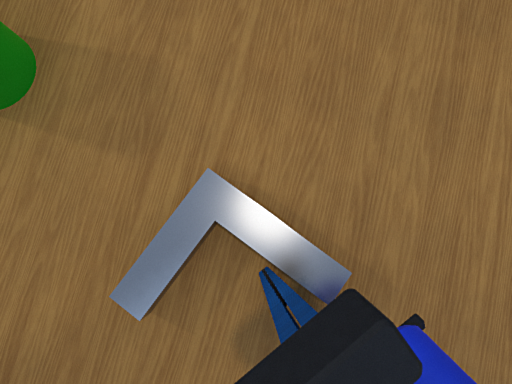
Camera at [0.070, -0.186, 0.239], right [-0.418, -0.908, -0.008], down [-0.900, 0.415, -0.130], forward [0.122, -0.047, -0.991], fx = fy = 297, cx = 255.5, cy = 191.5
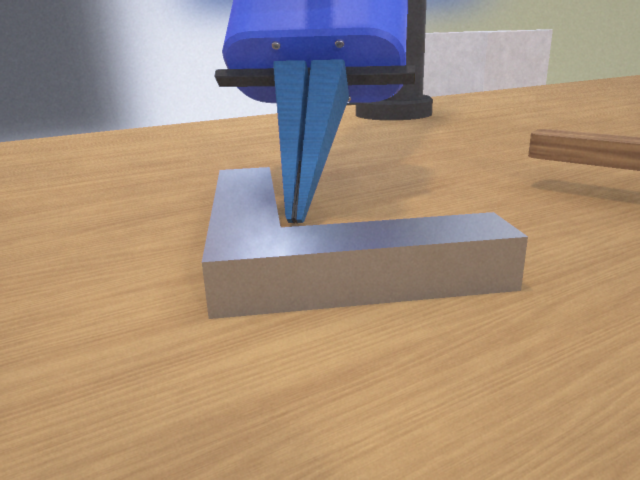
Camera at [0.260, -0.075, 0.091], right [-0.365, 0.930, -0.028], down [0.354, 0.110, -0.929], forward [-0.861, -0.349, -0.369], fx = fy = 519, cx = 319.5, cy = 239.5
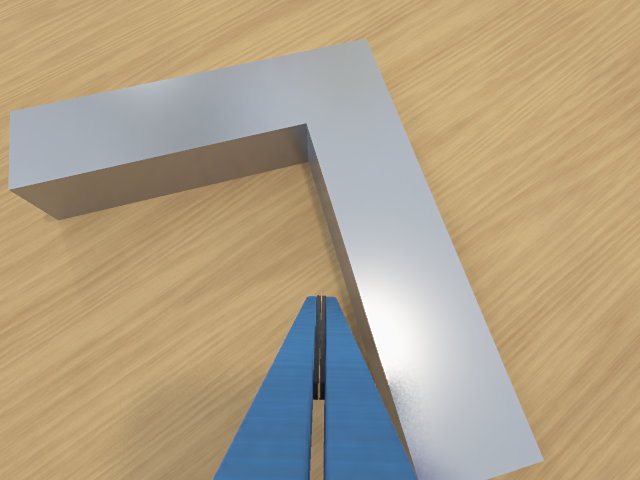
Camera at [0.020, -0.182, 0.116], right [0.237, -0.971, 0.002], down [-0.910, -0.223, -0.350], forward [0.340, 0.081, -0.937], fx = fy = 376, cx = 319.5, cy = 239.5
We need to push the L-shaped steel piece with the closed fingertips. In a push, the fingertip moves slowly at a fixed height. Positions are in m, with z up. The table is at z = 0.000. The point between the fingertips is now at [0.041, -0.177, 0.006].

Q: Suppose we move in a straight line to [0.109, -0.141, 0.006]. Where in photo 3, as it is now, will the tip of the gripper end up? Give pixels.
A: [269, 98]

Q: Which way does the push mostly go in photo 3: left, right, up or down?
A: up

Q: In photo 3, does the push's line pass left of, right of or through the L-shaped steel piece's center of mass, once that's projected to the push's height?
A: Through it

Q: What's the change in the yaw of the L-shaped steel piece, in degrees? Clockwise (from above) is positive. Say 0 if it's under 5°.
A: 0

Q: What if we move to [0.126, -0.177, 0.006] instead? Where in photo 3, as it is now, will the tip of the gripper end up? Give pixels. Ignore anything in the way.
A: [375, 82]
